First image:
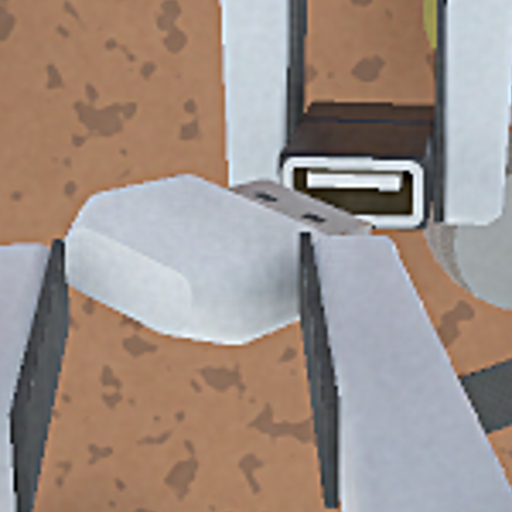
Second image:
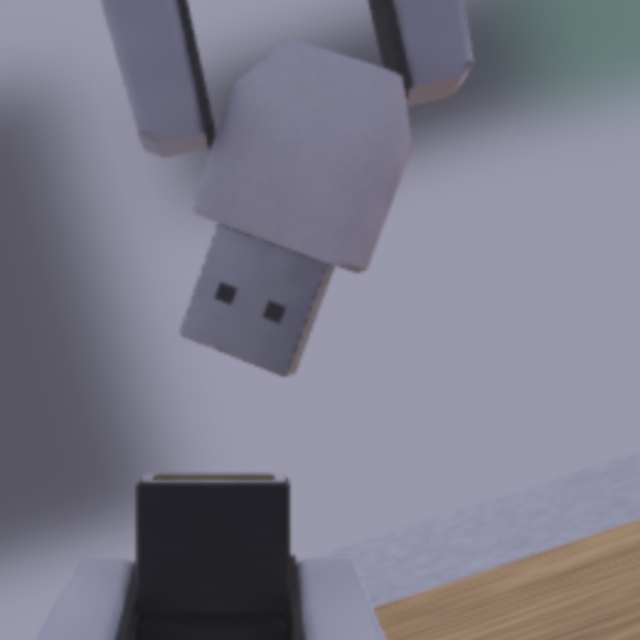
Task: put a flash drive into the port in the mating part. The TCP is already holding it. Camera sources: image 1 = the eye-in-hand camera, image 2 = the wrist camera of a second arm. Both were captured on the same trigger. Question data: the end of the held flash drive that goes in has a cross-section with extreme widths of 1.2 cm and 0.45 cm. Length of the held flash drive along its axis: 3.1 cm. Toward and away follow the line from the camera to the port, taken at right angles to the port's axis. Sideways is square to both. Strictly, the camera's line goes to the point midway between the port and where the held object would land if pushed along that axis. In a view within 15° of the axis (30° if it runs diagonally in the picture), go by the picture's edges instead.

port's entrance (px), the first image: x=352, y=191
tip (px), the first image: x=312, y=221
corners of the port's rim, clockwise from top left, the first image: x=292, y=166, x=413, y=171, x=413, y=217, x=292, y=212
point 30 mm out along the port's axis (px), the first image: x=311, y=300
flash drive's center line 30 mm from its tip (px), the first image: x=130, y=278
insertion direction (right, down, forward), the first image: [0.19, -0.17, 0.97]
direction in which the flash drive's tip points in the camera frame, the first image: [0.51, -0.01, 0.86]
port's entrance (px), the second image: x=214, y=477
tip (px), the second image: x=236, y=355
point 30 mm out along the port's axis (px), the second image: x=213, y=184
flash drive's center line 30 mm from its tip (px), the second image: x=339, y=67
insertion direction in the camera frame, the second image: [0.00, 1.00, 0.02]
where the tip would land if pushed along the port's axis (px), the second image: x=236, y=478
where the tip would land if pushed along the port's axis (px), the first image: x=329, y=182
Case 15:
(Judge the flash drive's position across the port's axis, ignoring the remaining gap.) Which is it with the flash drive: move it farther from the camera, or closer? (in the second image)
Move it farther from the camera, 0.9 mm.
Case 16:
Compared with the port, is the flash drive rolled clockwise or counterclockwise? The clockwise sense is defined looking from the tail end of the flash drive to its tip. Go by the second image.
clockwise
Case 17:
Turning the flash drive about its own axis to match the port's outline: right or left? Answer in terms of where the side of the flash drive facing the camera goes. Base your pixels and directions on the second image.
right
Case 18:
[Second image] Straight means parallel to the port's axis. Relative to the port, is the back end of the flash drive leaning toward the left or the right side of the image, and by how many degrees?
Toward the right side, 19 degrees
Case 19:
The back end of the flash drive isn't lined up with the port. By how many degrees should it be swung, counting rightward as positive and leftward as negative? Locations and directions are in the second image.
-19°
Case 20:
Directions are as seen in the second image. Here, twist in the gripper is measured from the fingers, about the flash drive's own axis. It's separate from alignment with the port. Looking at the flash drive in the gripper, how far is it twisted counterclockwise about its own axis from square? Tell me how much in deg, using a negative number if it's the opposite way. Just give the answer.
-19
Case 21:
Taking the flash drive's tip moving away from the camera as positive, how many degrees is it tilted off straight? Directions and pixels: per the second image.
9°
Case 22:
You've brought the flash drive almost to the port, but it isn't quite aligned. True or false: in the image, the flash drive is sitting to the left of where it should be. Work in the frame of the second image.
False
